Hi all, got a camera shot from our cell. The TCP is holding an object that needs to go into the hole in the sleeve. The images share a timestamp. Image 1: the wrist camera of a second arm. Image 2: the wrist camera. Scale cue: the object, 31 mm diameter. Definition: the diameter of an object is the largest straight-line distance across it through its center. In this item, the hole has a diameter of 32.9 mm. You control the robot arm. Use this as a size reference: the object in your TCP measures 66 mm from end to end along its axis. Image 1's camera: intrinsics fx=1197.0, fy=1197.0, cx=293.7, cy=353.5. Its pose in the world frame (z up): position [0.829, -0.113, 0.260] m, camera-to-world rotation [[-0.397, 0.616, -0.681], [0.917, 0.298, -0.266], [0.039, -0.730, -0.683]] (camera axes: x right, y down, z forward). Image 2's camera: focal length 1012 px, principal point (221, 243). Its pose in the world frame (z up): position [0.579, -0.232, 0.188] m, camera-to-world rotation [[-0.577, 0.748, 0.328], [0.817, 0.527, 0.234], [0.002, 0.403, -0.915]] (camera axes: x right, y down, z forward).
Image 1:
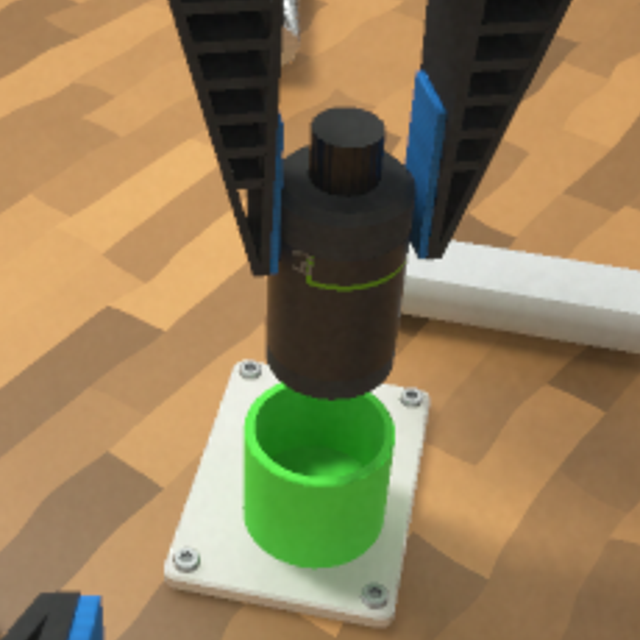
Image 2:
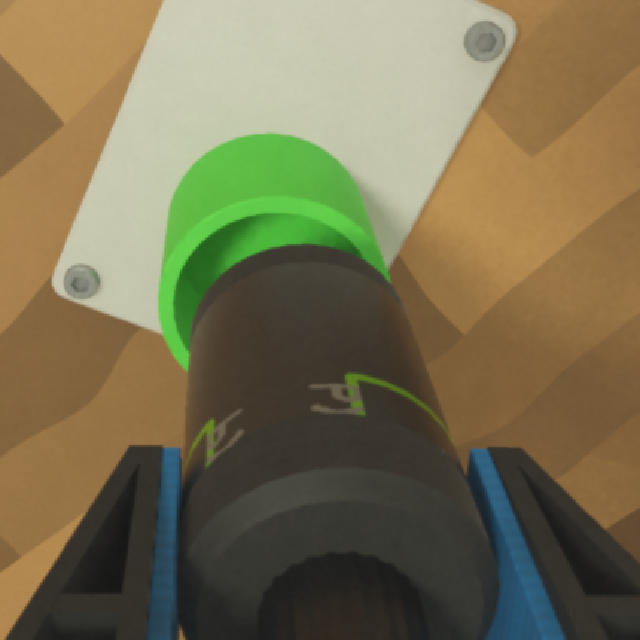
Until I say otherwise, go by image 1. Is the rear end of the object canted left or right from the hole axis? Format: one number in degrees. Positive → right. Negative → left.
0
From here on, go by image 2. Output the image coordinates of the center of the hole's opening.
(274, 307)
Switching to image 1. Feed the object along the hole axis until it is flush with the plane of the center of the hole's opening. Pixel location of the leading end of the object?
(324, 413)
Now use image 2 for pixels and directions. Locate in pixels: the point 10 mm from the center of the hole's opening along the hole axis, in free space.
(278, 337)
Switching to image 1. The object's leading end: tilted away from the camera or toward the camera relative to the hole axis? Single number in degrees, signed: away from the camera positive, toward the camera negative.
0
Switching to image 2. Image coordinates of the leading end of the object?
(298, 337)
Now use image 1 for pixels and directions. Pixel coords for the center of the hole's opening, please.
(320, 427)
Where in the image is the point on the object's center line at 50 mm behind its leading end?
(343, 190)
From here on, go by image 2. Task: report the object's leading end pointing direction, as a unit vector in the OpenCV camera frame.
[0.00, -0.40, 0.92]
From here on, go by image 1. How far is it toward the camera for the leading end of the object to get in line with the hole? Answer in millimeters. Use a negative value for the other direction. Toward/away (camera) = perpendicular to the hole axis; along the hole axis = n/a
5.2
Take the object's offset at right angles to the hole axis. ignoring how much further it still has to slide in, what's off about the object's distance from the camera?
it's too far
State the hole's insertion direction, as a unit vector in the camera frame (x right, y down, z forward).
[-0.04, 0.73, 0.68]
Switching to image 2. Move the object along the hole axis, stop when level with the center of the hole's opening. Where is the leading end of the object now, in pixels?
(290, 280)
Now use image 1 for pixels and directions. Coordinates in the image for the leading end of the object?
(329, 360)
